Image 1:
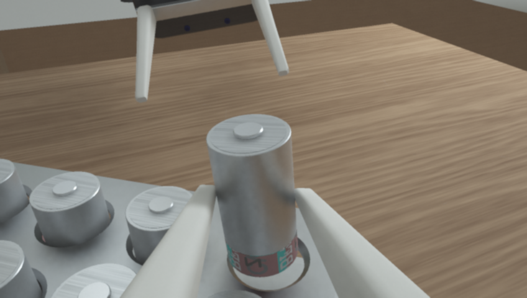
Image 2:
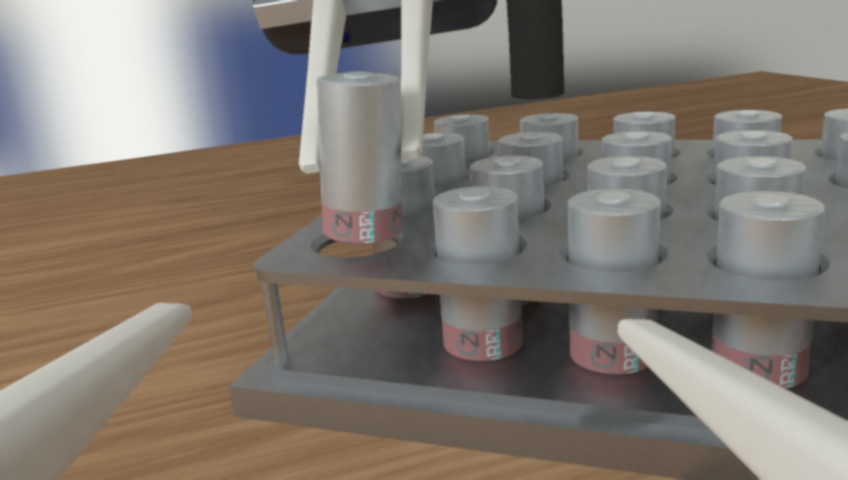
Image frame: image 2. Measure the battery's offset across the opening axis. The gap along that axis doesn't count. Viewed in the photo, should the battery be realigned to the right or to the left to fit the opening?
Left
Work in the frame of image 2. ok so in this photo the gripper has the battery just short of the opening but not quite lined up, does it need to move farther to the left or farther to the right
farther to the left
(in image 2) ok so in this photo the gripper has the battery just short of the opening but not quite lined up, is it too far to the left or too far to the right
too far to the right
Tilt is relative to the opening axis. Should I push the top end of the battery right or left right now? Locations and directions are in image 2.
Left
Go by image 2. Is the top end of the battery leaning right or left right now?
Right
